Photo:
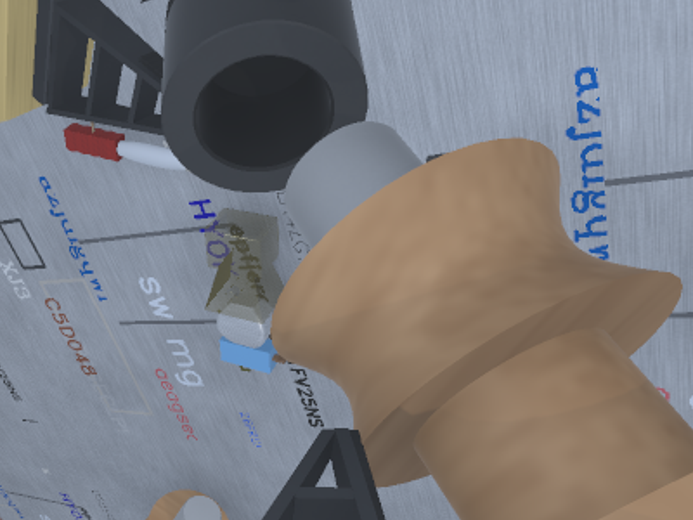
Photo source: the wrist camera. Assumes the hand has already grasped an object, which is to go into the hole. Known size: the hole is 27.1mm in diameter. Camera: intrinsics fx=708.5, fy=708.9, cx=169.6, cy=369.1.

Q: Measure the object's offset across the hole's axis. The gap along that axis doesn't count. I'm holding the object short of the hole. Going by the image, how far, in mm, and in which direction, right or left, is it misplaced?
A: 13 mm, right

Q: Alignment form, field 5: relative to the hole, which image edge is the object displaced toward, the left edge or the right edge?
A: Right edge

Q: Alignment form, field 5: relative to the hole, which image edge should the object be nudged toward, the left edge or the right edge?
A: Left edge

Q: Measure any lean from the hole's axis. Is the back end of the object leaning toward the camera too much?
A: No

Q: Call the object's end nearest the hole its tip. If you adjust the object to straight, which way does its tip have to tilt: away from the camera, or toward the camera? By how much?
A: Away from the camera, 6 degrees

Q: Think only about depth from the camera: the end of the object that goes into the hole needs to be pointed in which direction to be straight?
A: Away from the camera

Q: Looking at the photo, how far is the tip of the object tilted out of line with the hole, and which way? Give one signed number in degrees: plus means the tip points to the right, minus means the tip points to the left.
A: -23°

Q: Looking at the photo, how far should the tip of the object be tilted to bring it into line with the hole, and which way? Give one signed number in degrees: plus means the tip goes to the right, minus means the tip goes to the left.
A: 23°

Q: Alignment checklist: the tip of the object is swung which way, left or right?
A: left
